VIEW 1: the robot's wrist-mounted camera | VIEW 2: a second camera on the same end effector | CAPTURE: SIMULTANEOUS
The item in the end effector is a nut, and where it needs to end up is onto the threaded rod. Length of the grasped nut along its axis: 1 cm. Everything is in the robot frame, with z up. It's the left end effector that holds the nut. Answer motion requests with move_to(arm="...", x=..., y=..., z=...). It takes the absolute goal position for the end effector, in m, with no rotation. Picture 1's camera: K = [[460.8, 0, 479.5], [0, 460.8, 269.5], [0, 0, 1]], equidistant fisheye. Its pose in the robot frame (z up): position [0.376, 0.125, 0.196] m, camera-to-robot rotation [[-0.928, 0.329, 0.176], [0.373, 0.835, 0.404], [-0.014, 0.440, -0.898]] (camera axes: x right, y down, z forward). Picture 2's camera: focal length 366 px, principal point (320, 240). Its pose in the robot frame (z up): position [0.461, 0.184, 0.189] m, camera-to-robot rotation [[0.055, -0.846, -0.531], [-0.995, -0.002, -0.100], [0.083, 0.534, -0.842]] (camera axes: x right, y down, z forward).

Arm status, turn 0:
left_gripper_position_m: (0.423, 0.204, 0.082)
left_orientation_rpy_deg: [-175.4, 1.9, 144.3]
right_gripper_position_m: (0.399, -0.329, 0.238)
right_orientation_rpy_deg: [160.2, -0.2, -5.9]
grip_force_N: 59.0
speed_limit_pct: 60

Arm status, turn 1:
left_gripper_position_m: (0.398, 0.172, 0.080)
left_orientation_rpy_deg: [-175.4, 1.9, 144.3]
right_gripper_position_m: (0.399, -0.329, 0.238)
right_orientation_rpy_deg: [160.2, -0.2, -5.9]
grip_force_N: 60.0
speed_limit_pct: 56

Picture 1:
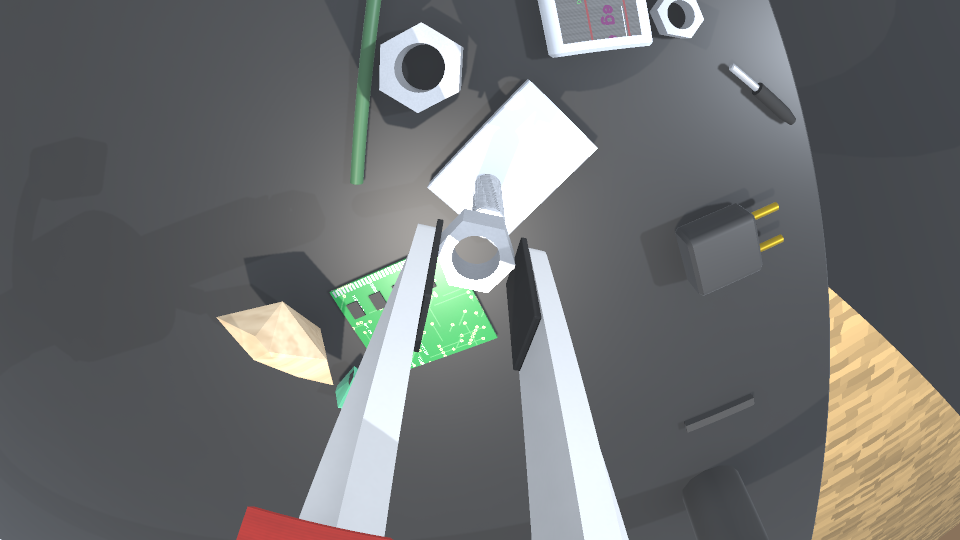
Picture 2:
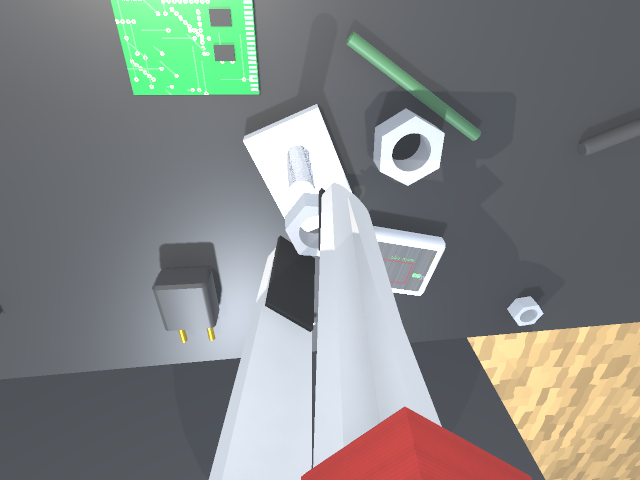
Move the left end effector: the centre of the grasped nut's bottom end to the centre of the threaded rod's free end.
move_to(arm="left", x=0.396, y=0.176, z=0.055)
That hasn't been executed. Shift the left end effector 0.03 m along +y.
move_to(arm="left", x=0.398, y=0.202, z=0.080)
